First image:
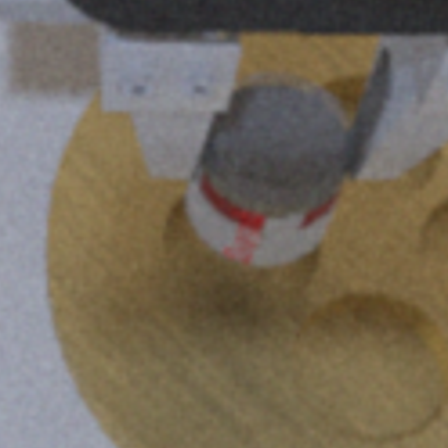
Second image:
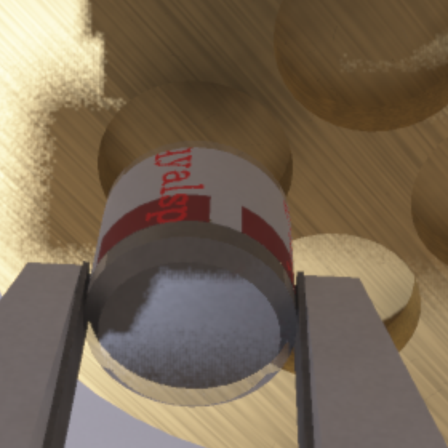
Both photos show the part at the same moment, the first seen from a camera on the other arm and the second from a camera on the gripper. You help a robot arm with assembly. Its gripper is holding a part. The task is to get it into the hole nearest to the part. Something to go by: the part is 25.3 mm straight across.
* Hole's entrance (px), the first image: [242, 241]
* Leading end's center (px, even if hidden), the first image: [256, 210]
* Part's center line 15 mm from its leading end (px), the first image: [268, 167]
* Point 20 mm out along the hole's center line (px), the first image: [256, 188]
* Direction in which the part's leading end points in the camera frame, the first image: [-0.06, 0.41, 0.91]
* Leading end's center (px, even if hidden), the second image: [197, 213]
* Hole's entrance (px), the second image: [194, 169]
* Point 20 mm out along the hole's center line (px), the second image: [187, 245]
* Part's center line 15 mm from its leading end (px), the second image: [193, 278]
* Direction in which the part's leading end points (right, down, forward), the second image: [0.04, -0.49, 0.87]
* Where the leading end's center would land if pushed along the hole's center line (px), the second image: [201, 169]
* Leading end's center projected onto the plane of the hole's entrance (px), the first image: [247, 241]
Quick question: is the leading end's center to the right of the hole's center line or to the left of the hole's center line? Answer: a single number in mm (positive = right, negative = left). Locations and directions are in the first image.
1.0
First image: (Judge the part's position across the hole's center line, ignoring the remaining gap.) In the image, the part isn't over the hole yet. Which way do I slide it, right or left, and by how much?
Left, 1.0 mm
